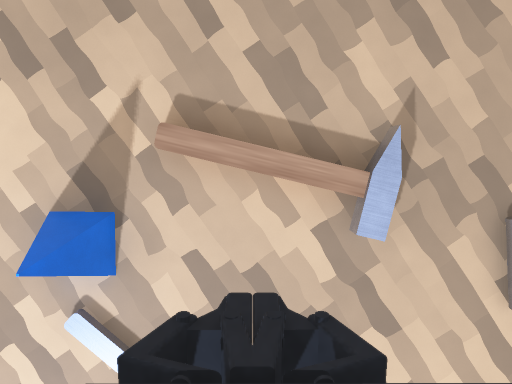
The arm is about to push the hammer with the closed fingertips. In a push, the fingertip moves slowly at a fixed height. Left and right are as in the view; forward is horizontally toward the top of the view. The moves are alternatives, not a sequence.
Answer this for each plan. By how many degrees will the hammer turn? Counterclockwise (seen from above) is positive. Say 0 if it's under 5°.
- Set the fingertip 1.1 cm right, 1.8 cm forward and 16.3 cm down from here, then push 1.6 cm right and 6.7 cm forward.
-38
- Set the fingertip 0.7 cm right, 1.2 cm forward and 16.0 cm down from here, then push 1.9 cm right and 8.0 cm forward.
-39
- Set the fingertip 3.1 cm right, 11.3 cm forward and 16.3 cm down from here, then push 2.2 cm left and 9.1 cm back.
42
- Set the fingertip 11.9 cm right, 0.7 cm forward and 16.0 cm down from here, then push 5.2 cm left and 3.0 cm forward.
-57
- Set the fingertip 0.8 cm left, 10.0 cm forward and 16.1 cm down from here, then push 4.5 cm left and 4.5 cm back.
16
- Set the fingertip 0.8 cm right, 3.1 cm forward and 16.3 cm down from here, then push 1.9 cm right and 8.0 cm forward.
-47
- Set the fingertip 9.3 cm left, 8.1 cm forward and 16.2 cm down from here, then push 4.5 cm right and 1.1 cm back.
0
